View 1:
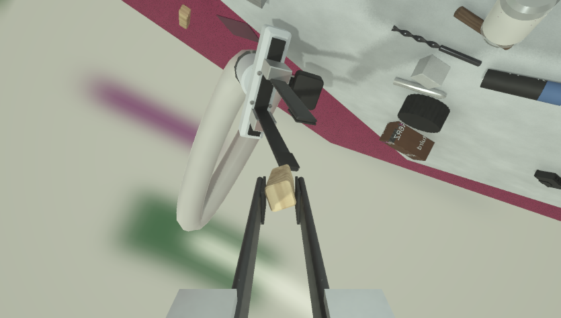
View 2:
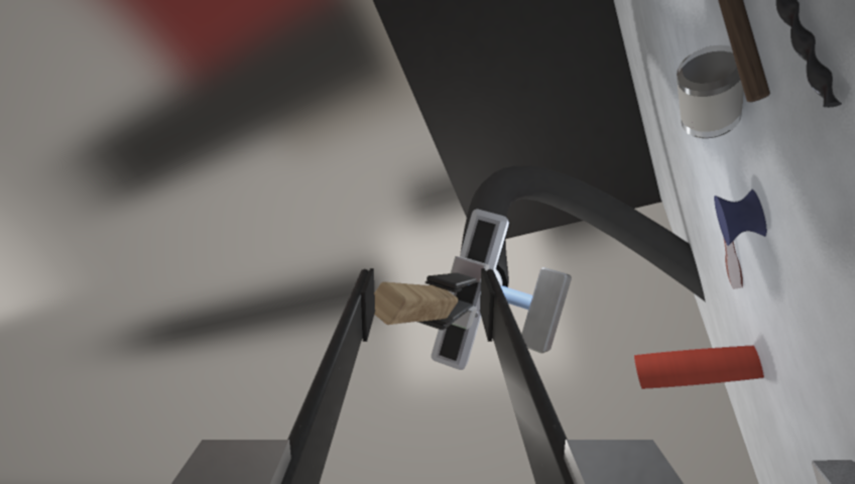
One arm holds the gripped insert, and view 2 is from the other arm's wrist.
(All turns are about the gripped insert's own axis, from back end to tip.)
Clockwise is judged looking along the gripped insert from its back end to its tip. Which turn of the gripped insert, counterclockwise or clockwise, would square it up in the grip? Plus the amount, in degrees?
18 deg clockwise
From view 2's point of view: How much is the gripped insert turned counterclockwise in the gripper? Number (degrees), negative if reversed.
-18
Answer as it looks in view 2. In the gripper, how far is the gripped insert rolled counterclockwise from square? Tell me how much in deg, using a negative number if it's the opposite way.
-18
